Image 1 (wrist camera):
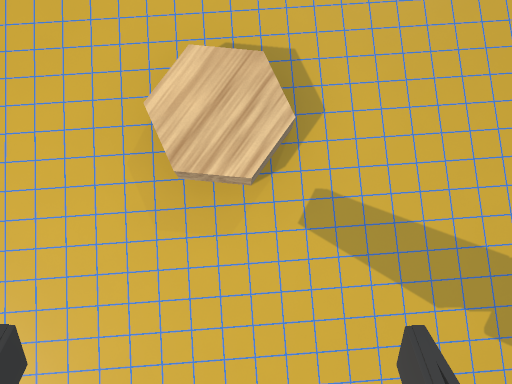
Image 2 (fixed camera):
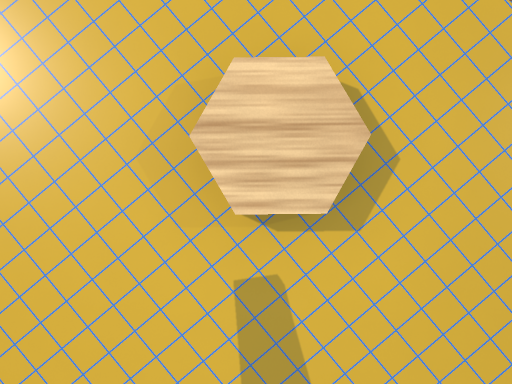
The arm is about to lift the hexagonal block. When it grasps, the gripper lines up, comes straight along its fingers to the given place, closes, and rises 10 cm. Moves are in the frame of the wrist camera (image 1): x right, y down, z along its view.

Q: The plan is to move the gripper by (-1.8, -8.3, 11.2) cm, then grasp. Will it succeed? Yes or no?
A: Yes

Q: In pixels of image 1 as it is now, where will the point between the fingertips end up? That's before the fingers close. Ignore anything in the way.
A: (194, 110)

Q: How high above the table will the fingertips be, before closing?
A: 1.4 cm

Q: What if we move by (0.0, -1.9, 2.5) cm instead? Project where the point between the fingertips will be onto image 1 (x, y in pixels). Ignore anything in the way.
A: (219, 265)

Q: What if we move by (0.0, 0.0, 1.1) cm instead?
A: (215, 333)

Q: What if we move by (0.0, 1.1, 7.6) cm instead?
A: (227, 316)
